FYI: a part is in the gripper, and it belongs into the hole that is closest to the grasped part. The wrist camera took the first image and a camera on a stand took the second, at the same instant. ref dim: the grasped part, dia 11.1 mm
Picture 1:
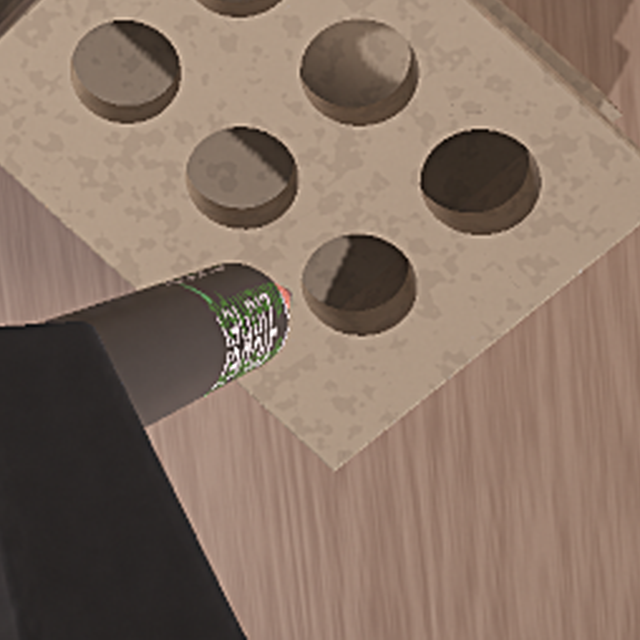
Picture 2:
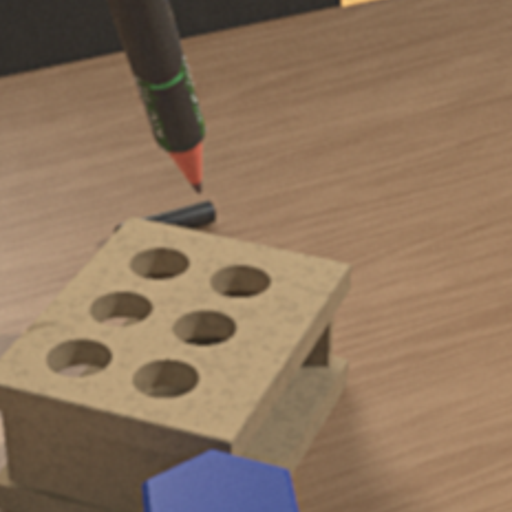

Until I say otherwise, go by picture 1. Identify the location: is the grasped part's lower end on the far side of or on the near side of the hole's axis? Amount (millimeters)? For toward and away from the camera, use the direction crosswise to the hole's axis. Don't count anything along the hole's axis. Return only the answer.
far side, 1.1 mm

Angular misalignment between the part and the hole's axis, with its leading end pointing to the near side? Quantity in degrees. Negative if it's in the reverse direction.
-21

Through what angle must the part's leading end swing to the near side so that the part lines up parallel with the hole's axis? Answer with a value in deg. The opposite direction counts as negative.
21

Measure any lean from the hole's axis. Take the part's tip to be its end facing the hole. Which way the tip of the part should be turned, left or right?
It should be turned to the left.

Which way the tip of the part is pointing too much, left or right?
It points too much to the right.
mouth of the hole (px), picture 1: [241, 178]
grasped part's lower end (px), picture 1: [287, 293]
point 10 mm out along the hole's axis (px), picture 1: [246, 206]
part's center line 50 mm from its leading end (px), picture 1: [152, 351]
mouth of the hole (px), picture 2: [204, 327]
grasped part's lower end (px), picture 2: [199, 192]
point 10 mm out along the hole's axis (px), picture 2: [203, 292]
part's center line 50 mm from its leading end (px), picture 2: [152, 45]
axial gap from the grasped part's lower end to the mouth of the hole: 34.4 mm
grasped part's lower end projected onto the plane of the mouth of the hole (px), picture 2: [202, 320]
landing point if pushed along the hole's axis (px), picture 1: [265, 183]

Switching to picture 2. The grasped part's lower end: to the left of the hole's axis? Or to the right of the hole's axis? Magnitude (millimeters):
left, 0.5 mm
